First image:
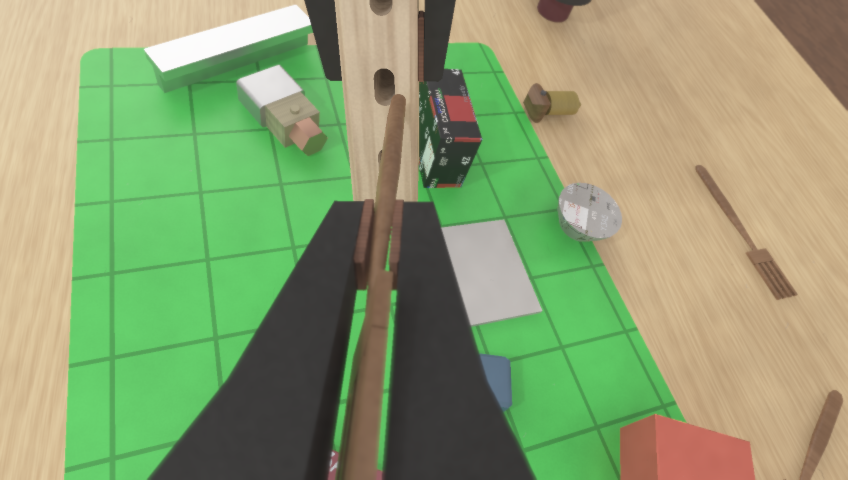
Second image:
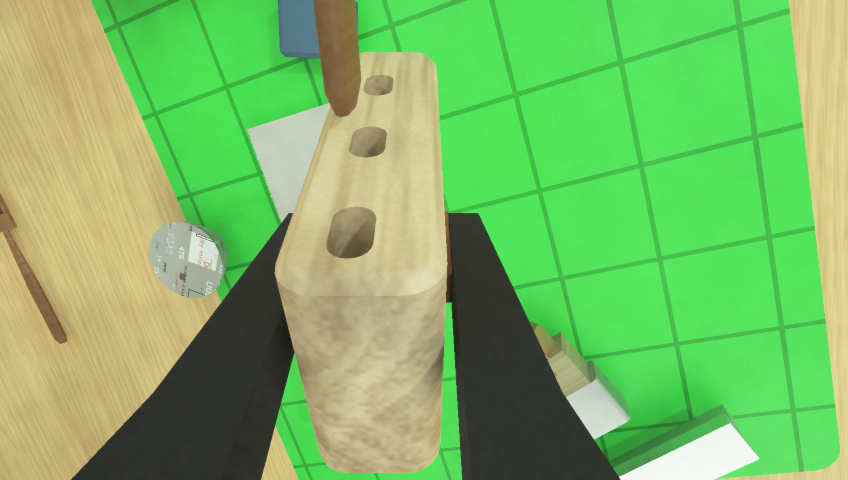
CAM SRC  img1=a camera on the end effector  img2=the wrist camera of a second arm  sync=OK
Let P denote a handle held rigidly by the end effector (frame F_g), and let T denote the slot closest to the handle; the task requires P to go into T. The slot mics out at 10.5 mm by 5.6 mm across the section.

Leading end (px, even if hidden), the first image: (397,103)
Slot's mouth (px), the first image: (384,87)
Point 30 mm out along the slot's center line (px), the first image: (375,136)
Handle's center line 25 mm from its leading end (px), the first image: (392,146)
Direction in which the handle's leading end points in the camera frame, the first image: [0.00, -0.61, 0.80]
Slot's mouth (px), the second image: (368,141)
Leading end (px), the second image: (345,109)
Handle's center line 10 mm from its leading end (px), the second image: (339,45)
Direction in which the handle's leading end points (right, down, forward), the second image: [0.00, 0.78, 0.62]
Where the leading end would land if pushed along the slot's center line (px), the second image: (348,132)
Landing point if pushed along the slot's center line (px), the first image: (397,98)

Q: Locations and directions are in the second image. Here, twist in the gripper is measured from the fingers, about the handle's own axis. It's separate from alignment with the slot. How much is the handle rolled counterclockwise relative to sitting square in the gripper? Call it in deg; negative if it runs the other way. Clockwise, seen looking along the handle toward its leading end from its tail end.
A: -15

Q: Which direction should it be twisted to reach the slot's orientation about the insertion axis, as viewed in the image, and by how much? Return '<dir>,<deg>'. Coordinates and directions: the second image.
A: counterclockwise,15

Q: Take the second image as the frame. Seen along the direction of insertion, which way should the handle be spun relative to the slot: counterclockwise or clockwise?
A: It should be spun counterclockwise.

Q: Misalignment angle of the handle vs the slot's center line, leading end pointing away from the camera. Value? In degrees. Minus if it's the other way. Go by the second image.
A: 0

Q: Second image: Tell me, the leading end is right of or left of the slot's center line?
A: Left

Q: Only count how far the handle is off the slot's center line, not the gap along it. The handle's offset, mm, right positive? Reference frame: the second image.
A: -3.1 mm

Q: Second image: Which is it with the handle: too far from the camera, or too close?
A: Too far from the camera, 3.4 mm.

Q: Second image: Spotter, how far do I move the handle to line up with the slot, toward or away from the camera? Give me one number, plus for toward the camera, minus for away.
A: +3.4 mm

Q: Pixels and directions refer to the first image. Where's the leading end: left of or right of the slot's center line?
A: Right
